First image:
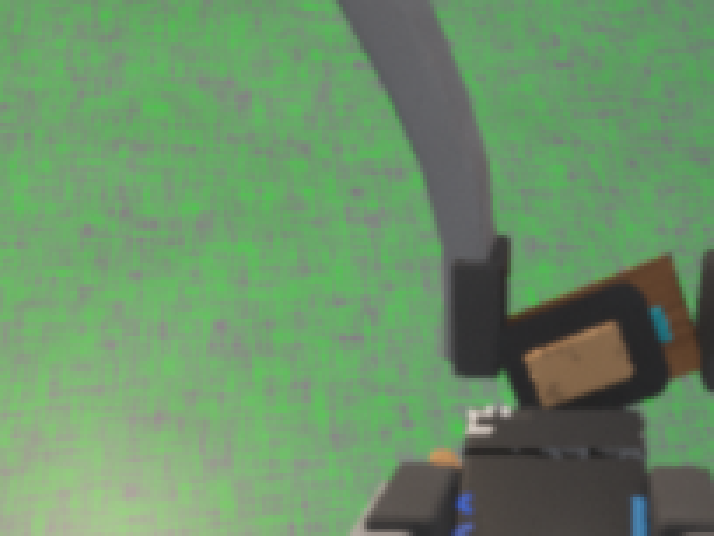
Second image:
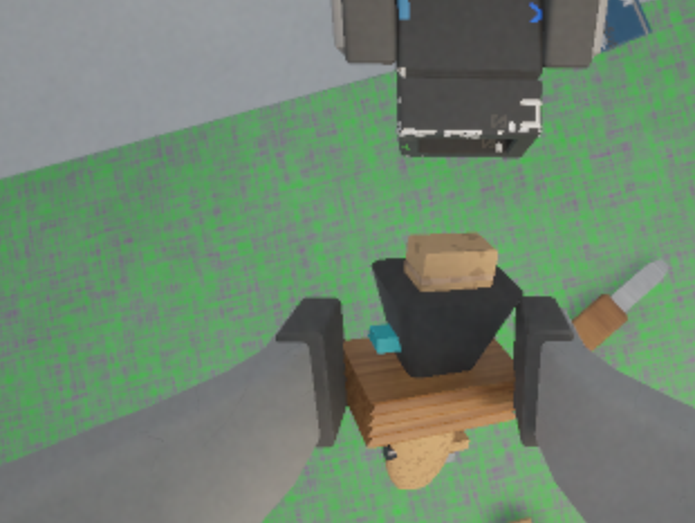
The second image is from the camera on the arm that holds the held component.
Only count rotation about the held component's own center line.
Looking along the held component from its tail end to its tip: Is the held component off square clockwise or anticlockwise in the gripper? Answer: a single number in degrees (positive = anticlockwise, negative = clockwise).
-25
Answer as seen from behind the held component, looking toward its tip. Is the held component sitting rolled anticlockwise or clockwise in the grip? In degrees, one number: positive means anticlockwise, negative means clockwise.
-25
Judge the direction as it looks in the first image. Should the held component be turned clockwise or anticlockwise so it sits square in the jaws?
Clockwise
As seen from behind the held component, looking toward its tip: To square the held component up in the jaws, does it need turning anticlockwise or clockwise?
Anticlockwise
